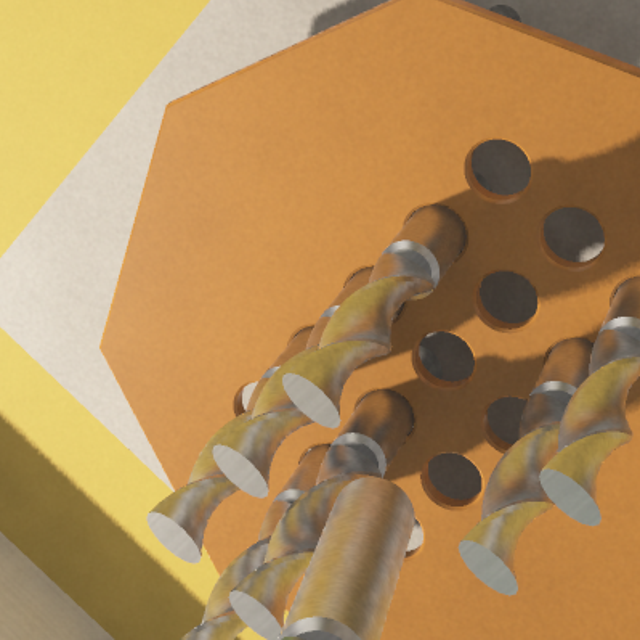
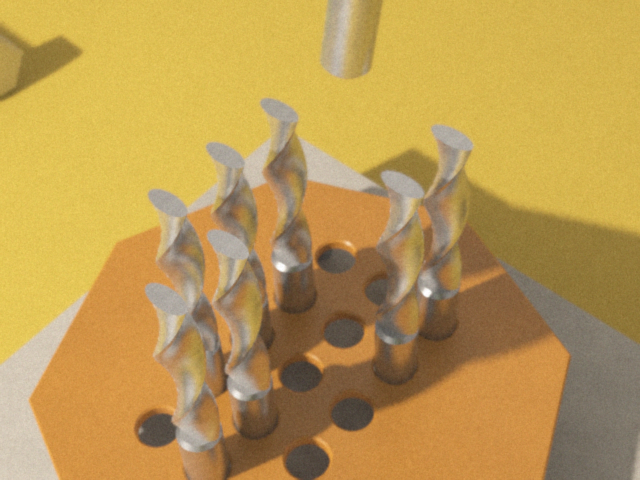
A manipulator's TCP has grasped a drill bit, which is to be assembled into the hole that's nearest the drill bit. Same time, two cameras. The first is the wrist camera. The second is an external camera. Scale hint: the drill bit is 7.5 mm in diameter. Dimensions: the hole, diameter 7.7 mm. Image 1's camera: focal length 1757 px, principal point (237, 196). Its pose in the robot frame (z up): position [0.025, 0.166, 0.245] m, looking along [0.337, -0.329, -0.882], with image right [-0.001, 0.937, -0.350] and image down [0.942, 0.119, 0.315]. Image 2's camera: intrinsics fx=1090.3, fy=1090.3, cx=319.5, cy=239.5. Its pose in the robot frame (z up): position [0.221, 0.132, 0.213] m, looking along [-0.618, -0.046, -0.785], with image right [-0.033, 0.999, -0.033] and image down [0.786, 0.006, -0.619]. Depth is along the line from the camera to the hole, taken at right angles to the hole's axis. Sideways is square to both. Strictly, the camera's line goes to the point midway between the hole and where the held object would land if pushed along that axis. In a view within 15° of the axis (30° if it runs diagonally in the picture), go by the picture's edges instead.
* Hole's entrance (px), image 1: (506, 301)
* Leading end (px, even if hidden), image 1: (375, 512)
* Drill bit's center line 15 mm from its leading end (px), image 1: (349, 583)
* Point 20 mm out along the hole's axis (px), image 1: (468, 366)
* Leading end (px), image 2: (345, 65)
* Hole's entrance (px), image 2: (344, 329)
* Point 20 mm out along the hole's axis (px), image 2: (342, 263)
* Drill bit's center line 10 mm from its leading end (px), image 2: (354, 6)
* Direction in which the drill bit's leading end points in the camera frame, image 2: [-0.11, 0.69, 0.72]
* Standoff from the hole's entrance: 61.5 mm
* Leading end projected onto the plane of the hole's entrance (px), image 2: (350, 312)
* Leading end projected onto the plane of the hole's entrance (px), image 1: (516, 274)
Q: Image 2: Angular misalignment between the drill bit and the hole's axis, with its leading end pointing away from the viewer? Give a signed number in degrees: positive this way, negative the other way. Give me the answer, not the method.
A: -6
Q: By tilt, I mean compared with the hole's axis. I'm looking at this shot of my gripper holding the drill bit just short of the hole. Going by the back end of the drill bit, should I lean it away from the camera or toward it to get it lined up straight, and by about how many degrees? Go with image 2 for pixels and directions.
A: Toward the camera, 6°
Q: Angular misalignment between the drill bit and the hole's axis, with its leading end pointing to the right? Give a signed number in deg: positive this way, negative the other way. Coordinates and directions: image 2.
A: -8
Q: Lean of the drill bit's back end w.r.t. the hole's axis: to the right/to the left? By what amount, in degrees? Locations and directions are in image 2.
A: 8° right
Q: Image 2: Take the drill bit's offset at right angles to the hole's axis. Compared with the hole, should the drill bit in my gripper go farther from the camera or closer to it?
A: It should go closer to the camera.
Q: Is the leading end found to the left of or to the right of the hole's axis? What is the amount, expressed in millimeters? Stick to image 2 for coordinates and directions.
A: 1.2 mm right
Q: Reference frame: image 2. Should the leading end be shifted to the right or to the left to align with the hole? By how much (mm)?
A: 1.2 mm left
